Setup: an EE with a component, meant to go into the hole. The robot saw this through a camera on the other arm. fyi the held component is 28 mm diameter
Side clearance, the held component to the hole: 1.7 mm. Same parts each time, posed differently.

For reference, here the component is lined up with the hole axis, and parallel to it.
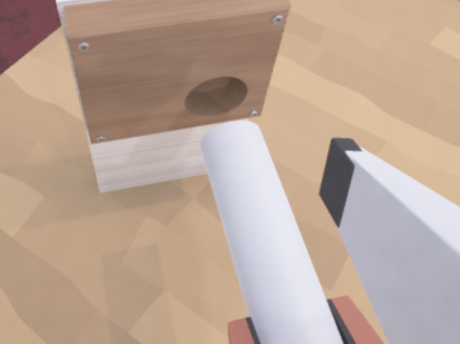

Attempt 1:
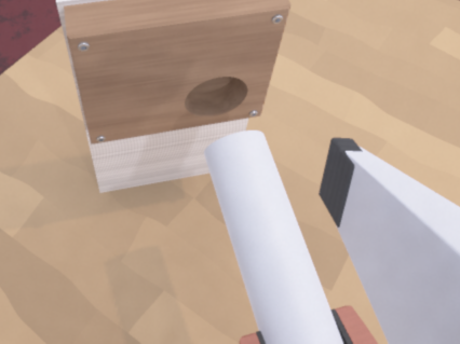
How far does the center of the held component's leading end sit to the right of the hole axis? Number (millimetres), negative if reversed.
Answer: 0.8
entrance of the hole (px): (216, 97)
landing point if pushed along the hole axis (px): (217, 97)
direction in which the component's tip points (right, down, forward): [-0.25, -0.85, 0.46]

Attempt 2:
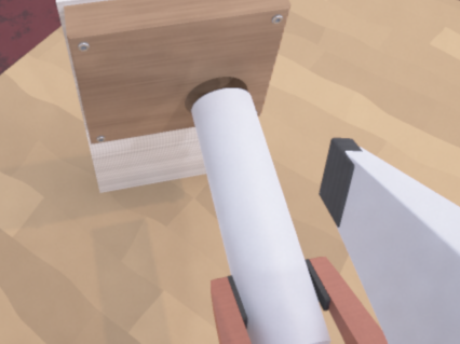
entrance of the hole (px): (216, 97)
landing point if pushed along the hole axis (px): (216, 90)
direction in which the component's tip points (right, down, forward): [-0.18, -0.82, 0.55]

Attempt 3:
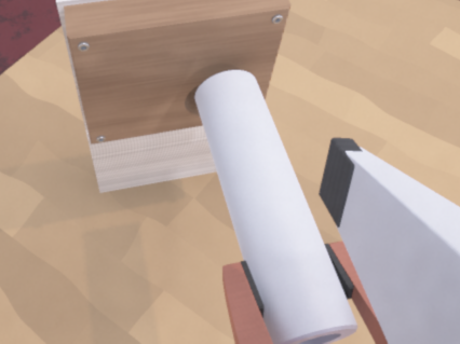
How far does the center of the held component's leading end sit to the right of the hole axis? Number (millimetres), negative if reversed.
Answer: 5.1
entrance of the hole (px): (216, 97)
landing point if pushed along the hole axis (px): (219, 74)
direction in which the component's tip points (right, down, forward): [-0.20, -0.76, 0.61]

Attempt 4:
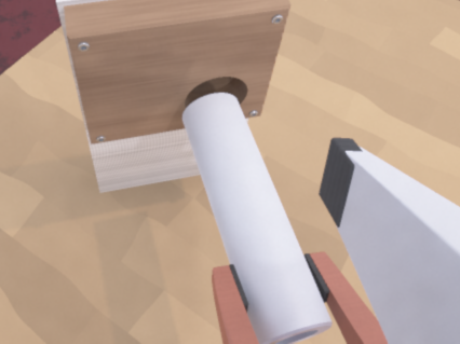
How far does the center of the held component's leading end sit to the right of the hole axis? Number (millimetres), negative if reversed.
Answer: -4.8
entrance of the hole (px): (216, 97)
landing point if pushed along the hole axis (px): (207, 103)
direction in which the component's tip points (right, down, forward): [-0.25, -0.77, 0.59]

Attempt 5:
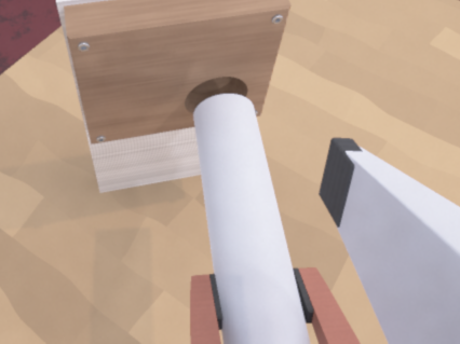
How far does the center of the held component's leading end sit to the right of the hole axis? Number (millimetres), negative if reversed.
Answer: 0.9
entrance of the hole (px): (216, 97)
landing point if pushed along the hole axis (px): (216, 93)
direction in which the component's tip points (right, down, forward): [-0.07, -0.74, 0.66]

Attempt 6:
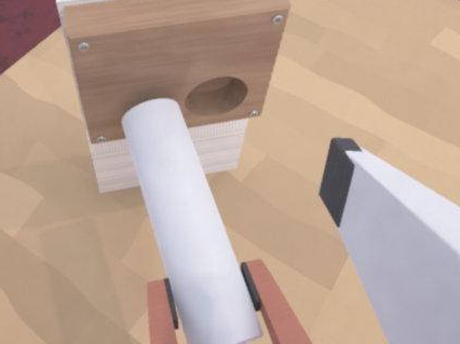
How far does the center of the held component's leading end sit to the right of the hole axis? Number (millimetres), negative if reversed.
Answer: -32.3
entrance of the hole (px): (216, 97)
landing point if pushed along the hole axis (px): (149, 109)
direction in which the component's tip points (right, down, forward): [-0.30, -0.81, 0.50]

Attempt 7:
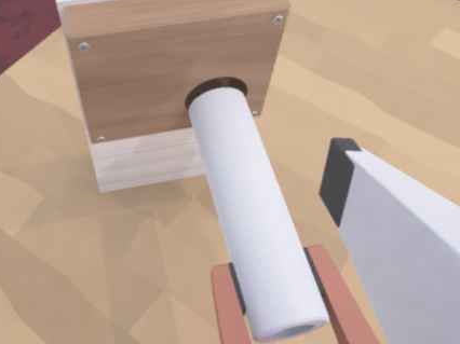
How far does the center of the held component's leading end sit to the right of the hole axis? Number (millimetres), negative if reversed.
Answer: -1.0
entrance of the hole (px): (216, 97)
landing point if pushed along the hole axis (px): (215, 102)
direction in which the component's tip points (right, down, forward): [-0.20, -0.76, 0.61]
